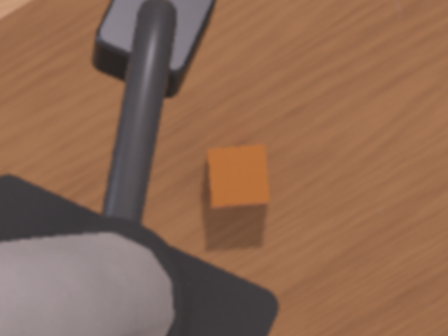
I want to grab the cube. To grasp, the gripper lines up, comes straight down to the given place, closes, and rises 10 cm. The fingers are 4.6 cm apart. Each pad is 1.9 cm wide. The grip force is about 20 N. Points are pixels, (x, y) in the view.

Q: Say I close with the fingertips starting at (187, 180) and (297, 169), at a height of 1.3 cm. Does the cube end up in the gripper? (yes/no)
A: yes
